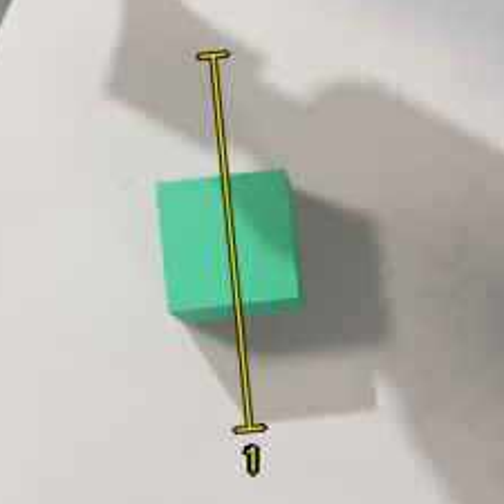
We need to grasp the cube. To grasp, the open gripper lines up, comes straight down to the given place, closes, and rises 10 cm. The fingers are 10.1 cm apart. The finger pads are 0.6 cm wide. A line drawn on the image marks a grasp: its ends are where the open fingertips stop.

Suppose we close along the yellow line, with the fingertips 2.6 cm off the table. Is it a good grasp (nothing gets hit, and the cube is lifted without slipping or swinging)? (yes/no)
yes
